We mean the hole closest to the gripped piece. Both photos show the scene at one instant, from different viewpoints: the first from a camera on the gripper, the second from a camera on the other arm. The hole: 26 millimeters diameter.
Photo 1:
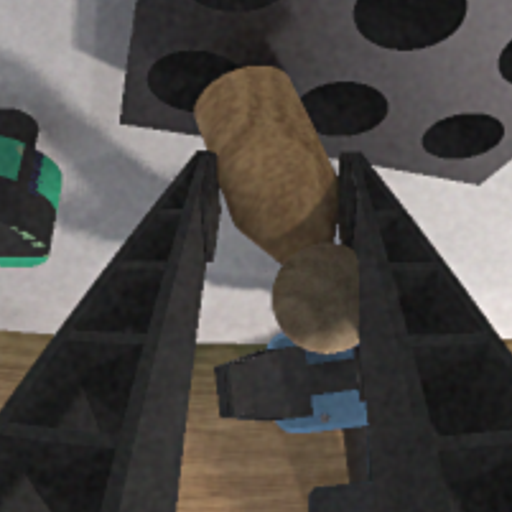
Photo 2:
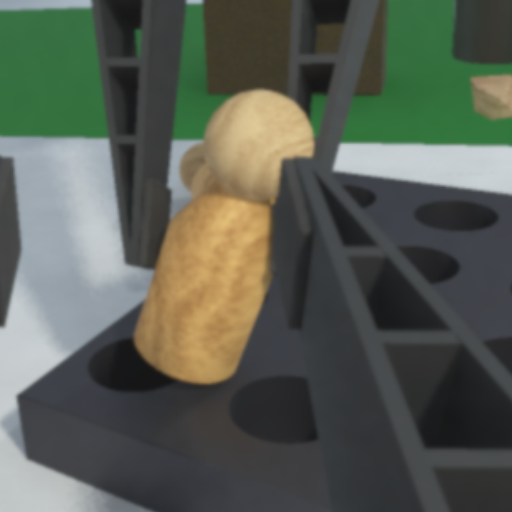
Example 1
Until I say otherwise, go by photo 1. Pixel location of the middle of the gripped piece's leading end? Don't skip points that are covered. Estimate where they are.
x=243, y=100

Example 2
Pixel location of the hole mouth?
x=196, y=83

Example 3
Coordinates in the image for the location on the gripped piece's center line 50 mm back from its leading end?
x=318, y=277

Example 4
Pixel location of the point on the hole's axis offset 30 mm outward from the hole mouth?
x=186, y=185

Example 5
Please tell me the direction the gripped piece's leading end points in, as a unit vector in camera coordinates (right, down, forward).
[-0.34, -0.83, 0.44]

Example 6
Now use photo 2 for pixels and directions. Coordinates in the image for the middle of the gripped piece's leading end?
x=185, y=349

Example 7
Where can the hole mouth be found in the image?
x=139, y=362

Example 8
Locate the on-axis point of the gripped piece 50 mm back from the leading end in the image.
x=250, y=165

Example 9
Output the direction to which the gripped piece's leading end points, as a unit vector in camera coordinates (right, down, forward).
[-0.25, 0.85, 0.47]

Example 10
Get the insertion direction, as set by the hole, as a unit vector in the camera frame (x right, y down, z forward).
[0.09, 0.91, 0.40]

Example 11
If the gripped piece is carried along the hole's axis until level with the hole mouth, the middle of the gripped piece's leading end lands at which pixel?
x=186, y=368

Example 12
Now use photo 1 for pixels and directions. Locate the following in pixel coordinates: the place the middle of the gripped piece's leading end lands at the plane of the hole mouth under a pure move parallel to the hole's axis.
x=244, y=83

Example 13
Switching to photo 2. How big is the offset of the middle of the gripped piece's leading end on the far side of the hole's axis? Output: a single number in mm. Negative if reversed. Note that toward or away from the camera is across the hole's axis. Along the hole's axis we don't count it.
-4

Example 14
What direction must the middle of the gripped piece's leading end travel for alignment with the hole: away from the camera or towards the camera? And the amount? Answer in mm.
Away, 4 mm

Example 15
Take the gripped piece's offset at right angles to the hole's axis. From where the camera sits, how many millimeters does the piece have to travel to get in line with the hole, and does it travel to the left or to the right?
11 mm, to the left

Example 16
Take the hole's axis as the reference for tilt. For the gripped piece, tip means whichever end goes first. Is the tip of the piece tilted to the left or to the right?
The tip is tilted to the left.

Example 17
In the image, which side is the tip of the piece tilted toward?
Left

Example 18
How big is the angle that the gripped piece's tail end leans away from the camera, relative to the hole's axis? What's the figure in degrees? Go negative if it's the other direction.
-6

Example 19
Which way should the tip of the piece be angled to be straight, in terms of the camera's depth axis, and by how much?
Toward the camera, 6°

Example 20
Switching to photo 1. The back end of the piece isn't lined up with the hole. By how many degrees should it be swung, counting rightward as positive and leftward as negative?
-20°

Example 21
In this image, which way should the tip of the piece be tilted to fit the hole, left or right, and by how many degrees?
Right, 20 degrees

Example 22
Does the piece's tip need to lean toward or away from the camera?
It needs to lean toward the camera.

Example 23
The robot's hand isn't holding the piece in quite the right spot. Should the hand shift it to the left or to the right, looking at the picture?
It should shift it to the left.
